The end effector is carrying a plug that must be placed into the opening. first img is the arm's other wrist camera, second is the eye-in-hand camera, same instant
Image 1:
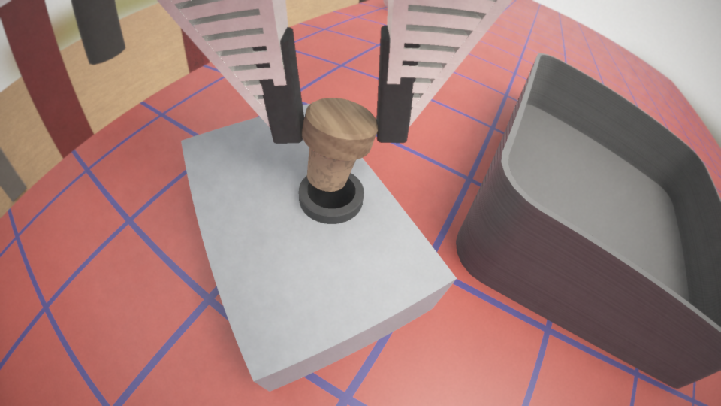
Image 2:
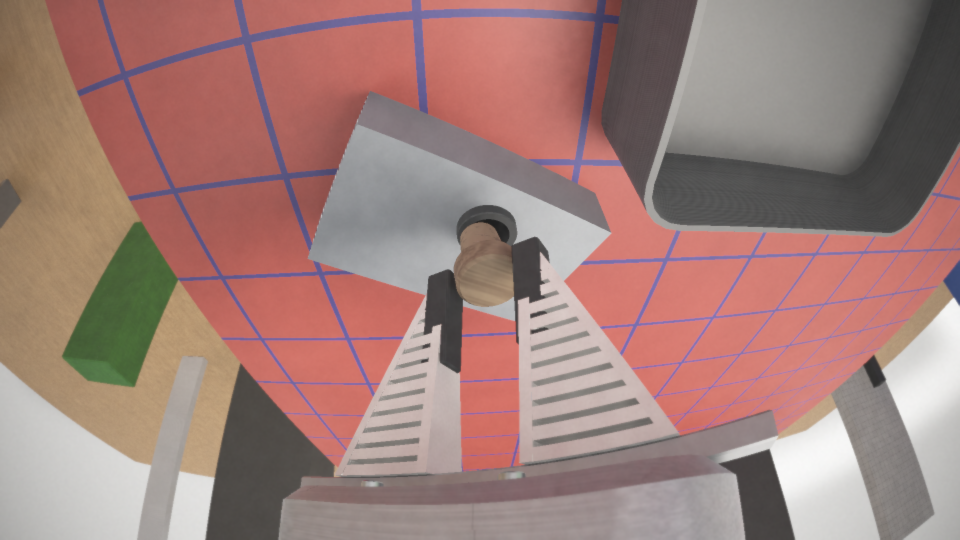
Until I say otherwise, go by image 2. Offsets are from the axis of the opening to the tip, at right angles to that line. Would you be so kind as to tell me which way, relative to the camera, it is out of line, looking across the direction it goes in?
Toward the camera

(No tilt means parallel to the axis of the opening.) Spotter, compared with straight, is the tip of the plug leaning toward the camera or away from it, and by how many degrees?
Away from the camera, 7.9°

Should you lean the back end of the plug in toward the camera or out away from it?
away

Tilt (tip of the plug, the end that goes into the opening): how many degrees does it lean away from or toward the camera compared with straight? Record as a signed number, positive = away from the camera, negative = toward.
7.9°

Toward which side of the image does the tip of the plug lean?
Left

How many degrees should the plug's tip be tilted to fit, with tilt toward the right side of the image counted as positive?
6.3°

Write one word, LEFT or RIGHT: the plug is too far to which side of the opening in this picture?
LEFT
